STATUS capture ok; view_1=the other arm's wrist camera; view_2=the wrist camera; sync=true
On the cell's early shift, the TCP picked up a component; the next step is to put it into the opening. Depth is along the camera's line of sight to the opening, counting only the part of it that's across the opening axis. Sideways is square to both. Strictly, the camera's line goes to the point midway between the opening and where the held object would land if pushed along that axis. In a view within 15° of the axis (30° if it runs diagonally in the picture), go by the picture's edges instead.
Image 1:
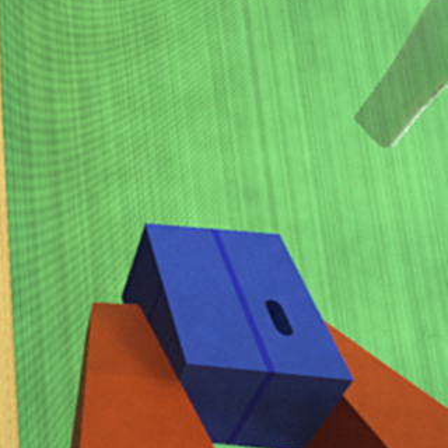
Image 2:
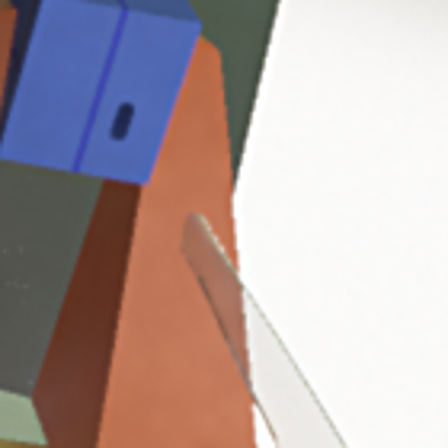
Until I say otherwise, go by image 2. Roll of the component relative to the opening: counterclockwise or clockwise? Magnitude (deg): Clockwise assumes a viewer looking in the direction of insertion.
counterclockwise, 9°
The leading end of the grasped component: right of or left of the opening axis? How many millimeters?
right, 1.7 mm
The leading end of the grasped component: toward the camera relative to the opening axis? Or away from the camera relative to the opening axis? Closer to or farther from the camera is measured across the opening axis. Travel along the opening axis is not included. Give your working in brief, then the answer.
Image 2: tip at (191, 231), opening at (122, 122)
Image 1: tip at (372, 131), opening at (278, 317)
Let g be the gap along the axis, d the offset away from image 2's camera, and s the offset to the right in image 2
s ≈ 1.7 mm
In image 2 it looks 12.0 mm out along the axis: 0.47 g + 0.88 d - 0.01 s = 12.0
In image 1 it looks 20.1 mm out along the axis: 0.69 g - 0.15 d + 0.7 s = 20.1
Solving: g = 27.2 mm, d = -0.9 mm
So: toward
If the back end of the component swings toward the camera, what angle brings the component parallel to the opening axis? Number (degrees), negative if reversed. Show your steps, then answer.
Tip at (191, 231)
20 mm back along its center line: (266, 368)
If it were straight, that would be at (249, 354)
The difference has a component of 20.5 px away from the camera
At about 10.0 px/mm, that's 20.5 / 10.0 = 2.0 mm
Its back end leans asin(2.0 / 20) = 6° that way, so its tip points toward the camera
So: 6
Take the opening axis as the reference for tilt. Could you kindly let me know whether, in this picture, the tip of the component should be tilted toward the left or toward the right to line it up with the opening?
The tip should be tilted toward the right.
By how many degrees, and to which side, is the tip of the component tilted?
2° to the left
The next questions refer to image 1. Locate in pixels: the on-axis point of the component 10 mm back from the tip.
(434, 50)
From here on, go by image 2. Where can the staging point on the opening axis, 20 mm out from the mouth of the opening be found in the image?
(161, 210)
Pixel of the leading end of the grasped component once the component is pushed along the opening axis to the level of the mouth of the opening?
(132, 108)
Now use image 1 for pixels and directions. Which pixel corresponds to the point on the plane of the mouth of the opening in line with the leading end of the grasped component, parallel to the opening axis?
(278, 304)
